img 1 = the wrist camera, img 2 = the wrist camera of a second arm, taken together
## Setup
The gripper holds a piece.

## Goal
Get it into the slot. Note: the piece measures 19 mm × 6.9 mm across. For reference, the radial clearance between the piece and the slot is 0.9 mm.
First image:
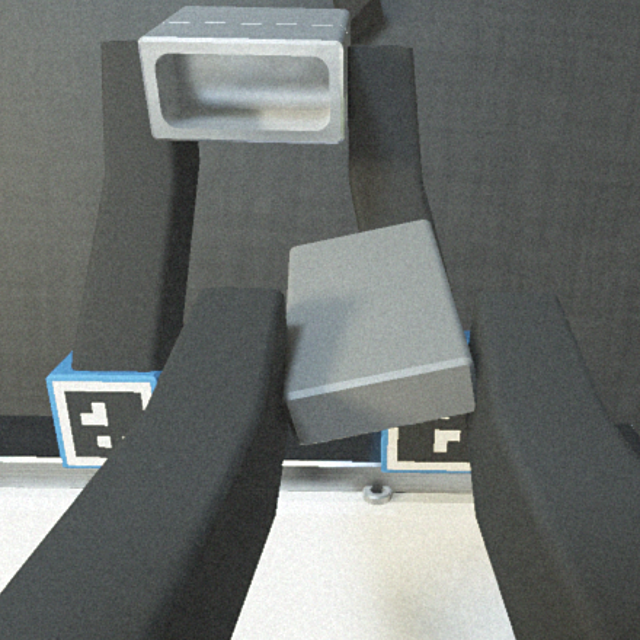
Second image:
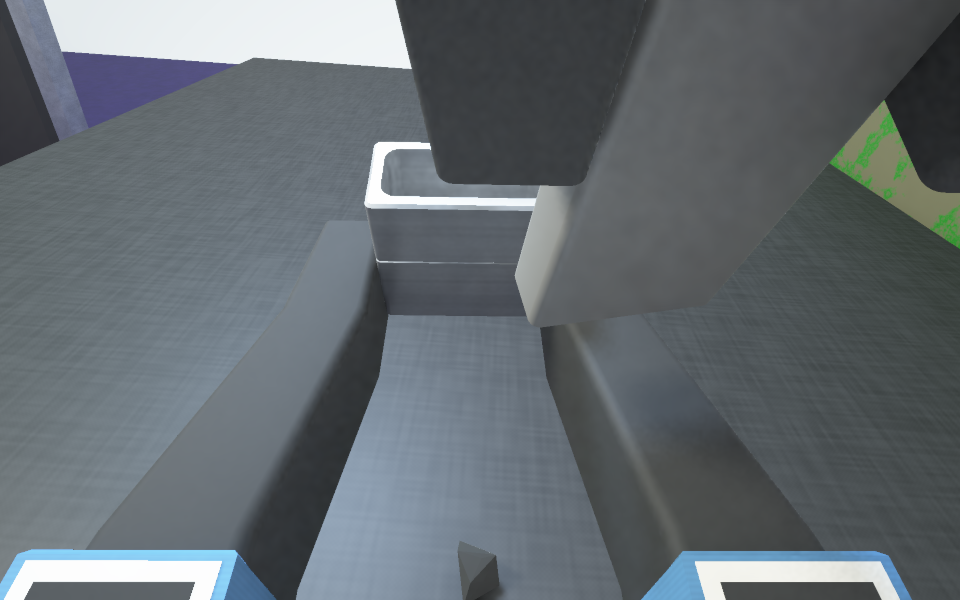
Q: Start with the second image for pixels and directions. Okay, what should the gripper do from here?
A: Swing the piece's back end 5° to the left, pivoting on its leading end. Roll it 12° clockwise, as seen from its back end. Move the piece 18.0 mm to the left and 16.8 mm away from the viewer. Then guide it straight in.
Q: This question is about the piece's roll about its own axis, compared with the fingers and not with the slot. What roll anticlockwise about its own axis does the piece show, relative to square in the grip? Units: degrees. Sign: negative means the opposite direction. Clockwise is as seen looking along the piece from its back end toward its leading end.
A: +12
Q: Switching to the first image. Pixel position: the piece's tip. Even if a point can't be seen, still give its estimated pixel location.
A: [363, 254]
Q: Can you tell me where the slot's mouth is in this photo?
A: [243, 93]
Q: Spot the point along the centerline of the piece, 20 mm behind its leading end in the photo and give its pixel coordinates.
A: [373, 333]
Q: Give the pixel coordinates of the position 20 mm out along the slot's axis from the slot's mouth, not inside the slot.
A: [213, 143]
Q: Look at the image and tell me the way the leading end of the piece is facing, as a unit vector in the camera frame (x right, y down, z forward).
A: [-0.08, -0.59, 0.81]
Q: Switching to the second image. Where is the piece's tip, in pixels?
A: [610, 289]
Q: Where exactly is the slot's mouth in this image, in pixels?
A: [465, 172]
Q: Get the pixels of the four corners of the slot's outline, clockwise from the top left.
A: [385, 148], [545, 151], [551, 199], [378, 196]
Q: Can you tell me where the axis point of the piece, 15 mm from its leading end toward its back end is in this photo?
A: [673, 178]
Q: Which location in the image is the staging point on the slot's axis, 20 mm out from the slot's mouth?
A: [468, 9]
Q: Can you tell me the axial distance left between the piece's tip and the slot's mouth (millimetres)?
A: 2.7
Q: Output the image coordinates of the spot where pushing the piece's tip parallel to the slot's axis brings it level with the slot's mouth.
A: [604, 304]
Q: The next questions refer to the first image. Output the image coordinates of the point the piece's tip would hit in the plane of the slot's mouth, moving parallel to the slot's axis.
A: [364, 246]
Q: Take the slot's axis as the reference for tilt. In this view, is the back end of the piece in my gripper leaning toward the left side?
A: No
